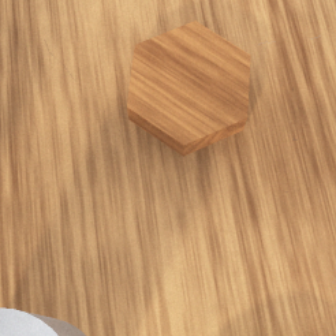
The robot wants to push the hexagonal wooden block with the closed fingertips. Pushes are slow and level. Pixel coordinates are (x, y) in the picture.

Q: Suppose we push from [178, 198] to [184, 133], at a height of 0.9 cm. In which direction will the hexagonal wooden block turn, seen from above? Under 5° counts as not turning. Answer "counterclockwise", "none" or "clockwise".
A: none
